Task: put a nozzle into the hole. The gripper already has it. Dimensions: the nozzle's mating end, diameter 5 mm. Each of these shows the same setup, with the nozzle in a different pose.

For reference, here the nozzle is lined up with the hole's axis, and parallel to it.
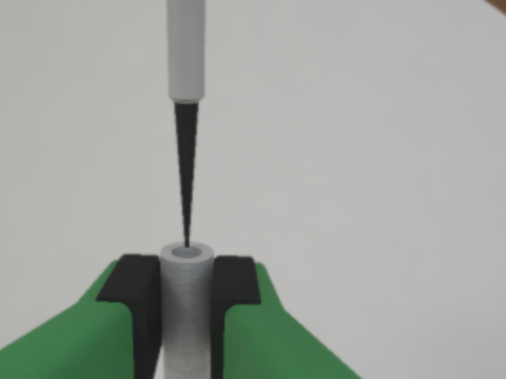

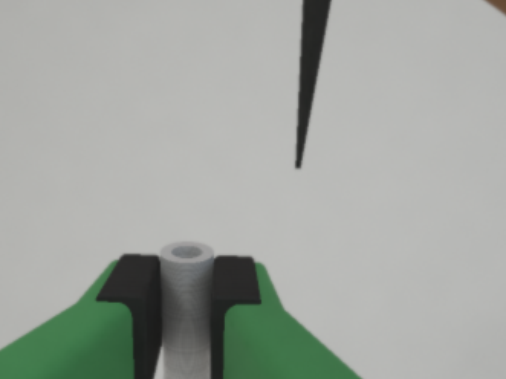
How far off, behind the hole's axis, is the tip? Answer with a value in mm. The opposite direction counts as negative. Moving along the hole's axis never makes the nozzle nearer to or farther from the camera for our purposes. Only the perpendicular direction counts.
-18
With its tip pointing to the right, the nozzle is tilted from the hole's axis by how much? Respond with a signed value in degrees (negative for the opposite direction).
-2
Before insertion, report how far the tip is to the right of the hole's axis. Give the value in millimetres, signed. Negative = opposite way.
21

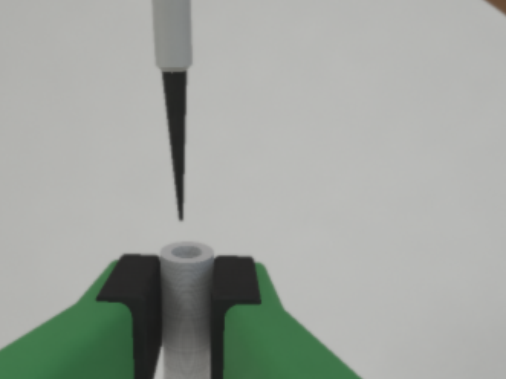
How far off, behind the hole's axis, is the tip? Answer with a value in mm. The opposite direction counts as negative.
1
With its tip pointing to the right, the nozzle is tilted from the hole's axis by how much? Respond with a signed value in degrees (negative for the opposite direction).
2
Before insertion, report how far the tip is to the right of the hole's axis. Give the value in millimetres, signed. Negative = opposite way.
-1

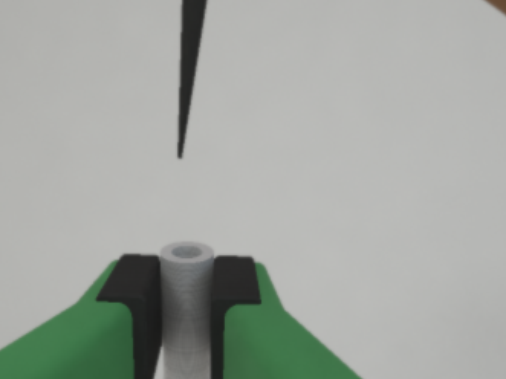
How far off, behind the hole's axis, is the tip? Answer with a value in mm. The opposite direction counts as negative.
-2
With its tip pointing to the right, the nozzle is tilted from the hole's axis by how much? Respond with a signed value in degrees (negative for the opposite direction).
-6
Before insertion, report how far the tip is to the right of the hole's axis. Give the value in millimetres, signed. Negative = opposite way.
-1

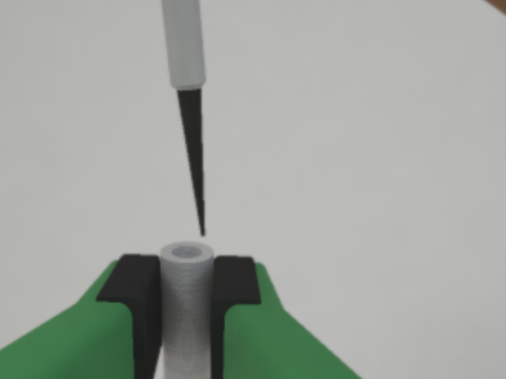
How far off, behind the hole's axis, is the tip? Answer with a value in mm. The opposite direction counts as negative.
1
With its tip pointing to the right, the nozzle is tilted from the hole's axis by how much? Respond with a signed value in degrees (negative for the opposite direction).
6
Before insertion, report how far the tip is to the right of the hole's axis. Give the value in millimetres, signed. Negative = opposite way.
4

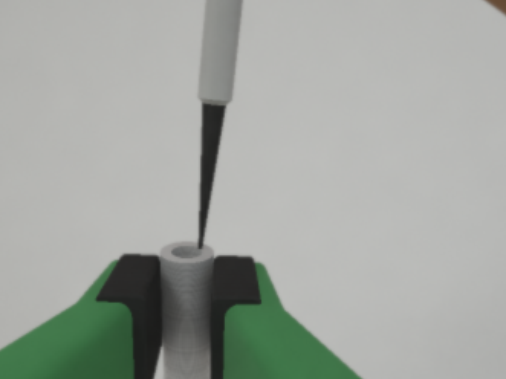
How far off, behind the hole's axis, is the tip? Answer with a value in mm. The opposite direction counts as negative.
1
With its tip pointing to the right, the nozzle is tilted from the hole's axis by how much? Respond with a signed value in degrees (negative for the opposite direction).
-5
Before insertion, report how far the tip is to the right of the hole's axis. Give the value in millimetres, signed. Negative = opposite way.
3
